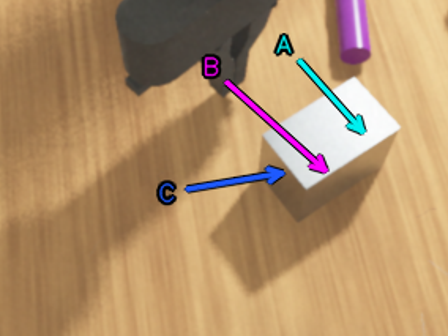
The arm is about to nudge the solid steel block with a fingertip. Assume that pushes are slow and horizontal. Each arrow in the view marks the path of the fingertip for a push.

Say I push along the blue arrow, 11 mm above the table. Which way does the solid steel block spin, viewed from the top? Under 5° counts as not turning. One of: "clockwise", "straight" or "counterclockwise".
straight
